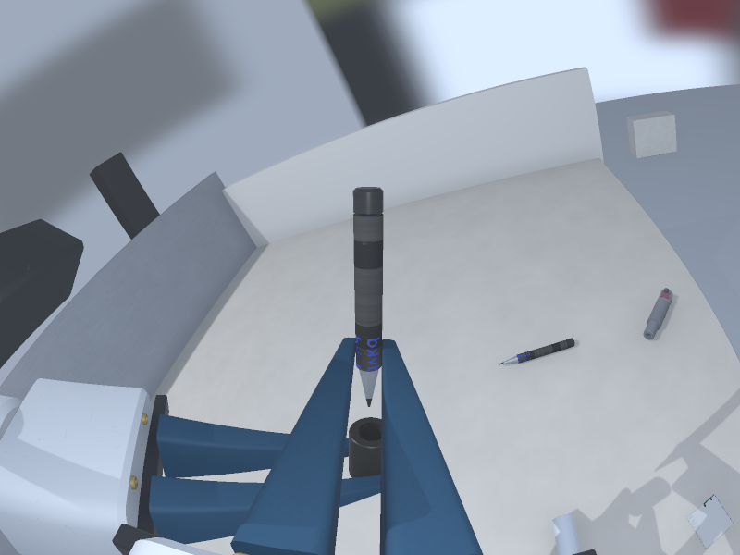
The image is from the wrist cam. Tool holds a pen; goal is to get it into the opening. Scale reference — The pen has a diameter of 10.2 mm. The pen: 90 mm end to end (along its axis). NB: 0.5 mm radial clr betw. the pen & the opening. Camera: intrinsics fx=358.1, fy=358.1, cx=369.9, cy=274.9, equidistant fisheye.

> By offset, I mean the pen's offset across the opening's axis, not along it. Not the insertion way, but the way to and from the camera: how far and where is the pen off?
13.1 mm too far from the camera
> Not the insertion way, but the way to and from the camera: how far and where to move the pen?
13.1 mm closer to the camera
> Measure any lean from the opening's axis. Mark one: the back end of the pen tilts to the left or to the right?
left
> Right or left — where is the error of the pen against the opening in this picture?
Left
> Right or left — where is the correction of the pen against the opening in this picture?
Right
